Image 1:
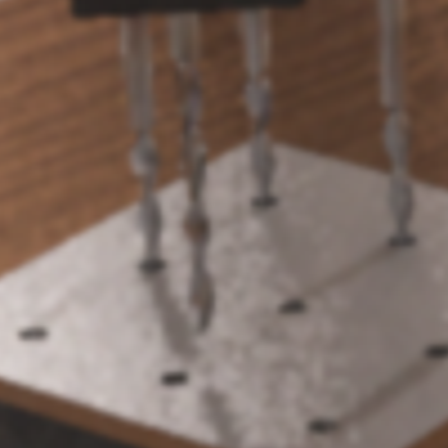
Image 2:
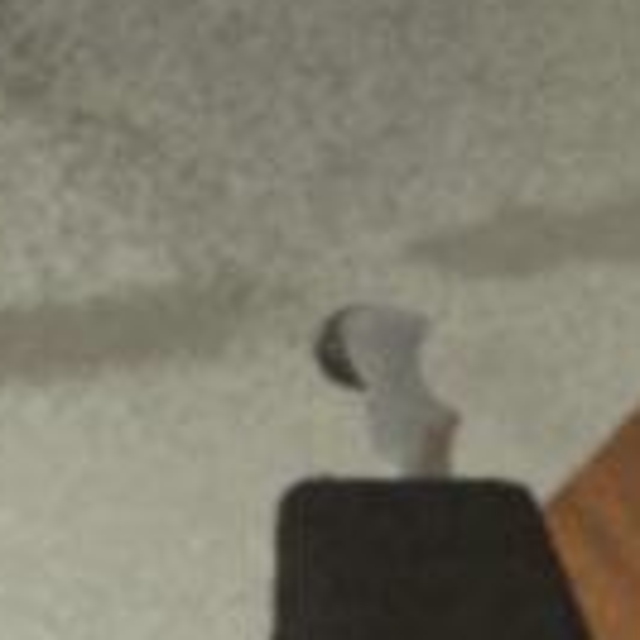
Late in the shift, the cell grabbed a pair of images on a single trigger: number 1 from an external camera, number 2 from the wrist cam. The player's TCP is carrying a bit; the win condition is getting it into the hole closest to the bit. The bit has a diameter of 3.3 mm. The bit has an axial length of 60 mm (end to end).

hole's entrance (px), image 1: [174, 379]
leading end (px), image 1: [202, 328]
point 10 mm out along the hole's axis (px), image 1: [168, 300]
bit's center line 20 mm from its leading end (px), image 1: [192, 166]
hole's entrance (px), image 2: [361, 347]
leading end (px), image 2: [385, 324]
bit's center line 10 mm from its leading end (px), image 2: [420, 439]
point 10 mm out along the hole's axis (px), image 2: [398, 459]
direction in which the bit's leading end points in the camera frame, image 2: [0.01, -0.20, 0.98]
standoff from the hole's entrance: 6 mm
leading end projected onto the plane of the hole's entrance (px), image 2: [362, 261]
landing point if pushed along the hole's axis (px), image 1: [206, 376]
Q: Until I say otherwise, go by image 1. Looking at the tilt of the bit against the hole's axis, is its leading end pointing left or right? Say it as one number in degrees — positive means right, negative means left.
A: 0
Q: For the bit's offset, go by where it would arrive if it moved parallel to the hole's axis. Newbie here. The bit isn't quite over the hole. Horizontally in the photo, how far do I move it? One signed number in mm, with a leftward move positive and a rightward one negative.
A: +4 mm
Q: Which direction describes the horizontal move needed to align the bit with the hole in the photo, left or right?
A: Left
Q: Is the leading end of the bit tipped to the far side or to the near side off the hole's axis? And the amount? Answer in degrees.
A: 1° to the near side
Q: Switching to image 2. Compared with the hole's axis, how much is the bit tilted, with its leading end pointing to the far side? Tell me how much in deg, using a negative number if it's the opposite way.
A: 1
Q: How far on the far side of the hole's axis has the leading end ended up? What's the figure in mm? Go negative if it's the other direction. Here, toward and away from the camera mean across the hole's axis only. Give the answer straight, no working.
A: -3
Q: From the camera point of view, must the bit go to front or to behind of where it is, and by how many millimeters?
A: To behind, 3 mm
